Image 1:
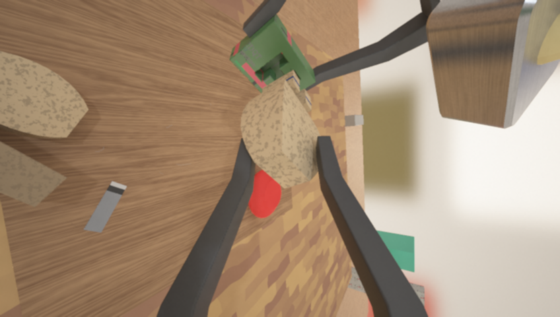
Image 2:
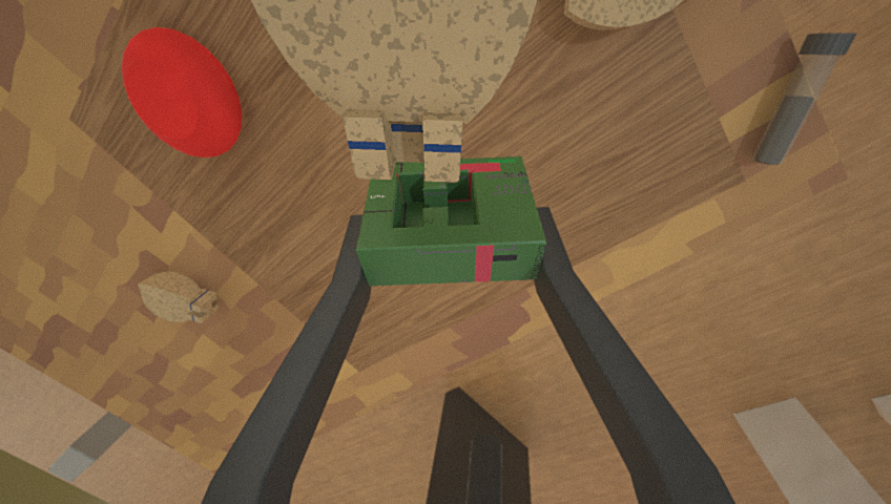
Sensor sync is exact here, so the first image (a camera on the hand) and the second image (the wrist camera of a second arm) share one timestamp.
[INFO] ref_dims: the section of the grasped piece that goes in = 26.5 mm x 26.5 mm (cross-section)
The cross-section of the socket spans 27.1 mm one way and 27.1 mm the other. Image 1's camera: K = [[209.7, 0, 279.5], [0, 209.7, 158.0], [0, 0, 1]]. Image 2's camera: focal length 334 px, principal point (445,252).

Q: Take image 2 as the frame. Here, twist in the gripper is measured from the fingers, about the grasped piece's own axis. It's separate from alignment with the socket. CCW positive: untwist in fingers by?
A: -31°
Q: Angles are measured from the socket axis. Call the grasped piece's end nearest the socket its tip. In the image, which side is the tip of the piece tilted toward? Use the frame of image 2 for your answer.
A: Left
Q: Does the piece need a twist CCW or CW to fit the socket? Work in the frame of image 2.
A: It needs a 3° twist CCW.
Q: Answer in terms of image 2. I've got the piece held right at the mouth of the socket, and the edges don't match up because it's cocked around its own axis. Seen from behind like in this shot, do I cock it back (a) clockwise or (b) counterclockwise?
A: b
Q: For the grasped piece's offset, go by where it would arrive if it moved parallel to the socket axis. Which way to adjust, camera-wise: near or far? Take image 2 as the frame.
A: Far.
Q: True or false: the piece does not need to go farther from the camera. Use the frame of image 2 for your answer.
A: False
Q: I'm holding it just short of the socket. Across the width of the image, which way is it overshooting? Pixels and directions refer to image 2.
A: To the left.
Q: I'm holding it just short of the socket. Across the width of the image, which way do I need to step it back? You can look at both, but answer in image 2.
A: To the right.
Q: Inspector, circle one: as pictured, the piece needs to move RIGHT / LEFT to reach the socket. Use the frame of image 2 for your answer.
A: Right
